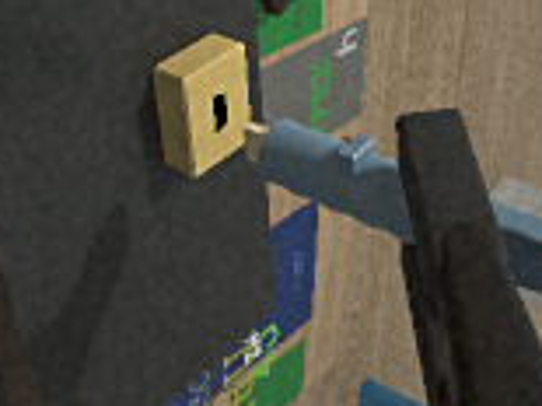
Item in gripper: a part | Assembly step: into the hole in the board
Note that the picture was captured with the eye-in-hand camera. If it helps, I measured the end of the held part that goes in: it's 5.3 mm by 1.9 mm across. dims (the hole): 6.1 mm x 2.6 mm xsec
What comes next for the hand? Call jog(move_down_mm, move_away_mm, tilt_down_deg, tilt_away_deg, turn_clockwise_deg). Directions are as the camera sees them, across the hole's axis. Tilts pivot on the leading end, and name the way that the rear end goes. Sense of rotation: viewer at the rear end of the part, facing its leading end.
jog(-1.8, 4.7, 0, 0, 6)
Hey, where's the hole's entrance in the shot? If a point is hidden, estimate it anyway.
[220, 111]
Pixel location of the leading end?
[249, 138]
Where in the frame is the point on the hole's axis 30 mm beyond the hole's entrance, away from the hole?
[411, 188]
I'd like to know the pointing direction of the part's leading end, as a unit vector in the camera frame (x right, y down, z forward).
[-0.77, -0.25, 0.59]
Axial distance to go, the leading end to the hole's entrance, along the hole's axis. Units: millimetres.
9 mm
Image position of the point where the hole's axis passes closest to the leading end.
[273, 133]
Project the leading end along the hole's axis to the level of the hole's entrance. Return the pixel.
[195, 116]
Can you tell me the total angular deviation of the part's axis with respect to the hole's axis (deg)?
0.0
